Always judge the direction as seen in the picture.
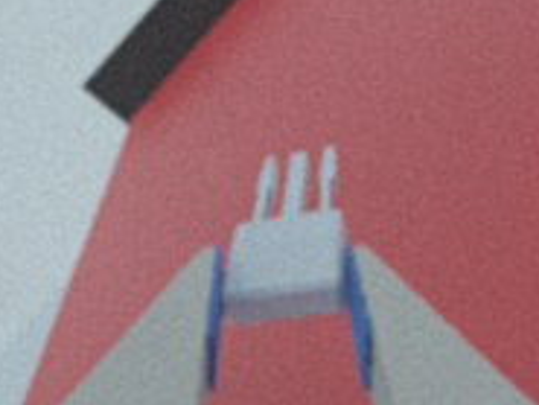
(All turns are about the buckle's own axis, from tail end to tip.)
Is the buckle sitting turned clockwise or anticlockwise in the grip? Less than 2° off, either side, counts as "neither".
anticlockwise

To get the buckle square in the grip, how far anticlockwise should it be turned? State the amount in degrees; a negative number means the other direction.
-14
